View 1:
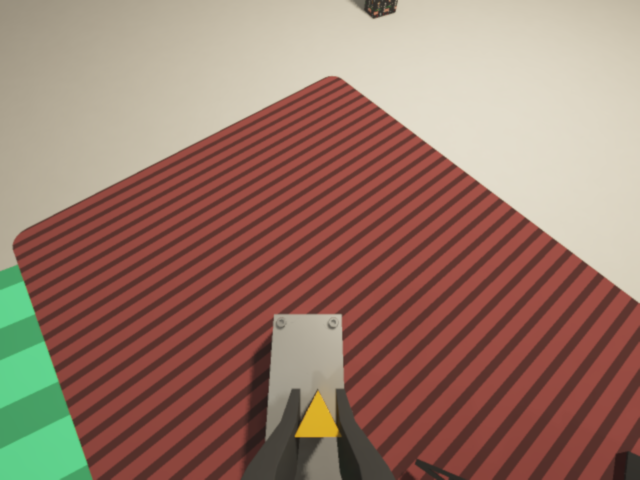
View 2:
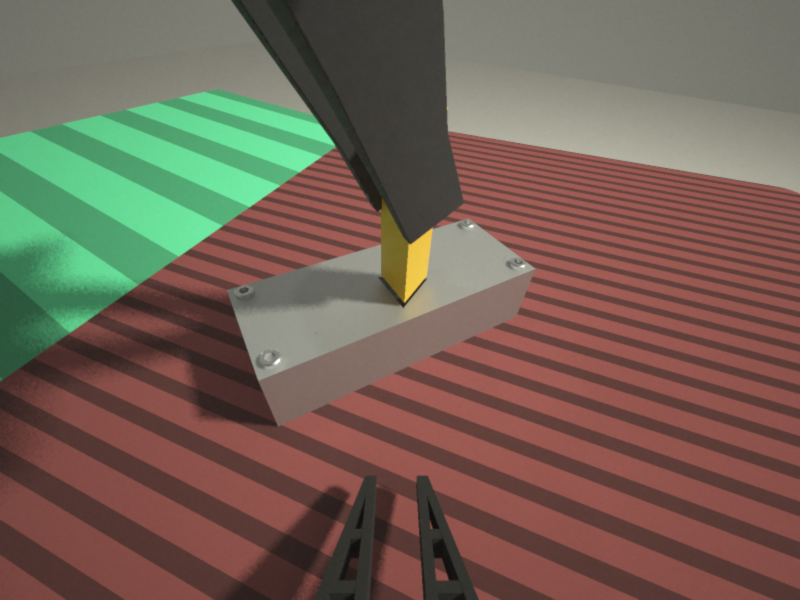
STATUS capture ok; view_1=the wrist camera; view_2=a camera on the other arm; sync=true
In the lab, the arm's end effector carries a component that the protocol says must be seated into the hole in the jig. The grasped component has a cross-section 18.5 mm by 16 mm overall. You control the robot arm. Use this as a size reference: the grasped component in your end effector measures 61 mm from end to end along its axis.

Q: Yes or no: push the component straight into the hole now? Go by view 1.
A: Yes. It's lined up and straight, so slide it straight in.
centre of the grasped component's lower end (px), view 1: (317, 410)
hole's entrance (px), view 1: (317, 410)
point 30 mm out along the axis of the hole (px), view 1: (317, 414)
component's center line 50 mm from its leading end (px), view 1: (318, 418)
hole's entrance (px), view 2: (402, 287)
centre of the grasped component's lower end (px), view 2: (404, 283)
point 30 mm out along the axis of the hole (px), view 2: (407, 220)
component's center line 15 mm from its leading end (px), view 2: (406, 252)
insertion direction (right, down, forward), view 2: [-0.04, 0.71, 0.70]
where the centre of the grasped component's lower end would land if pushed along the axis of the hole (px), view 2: (403, 287)
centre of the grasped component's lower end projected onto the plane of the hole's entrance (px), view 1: (317, 409)
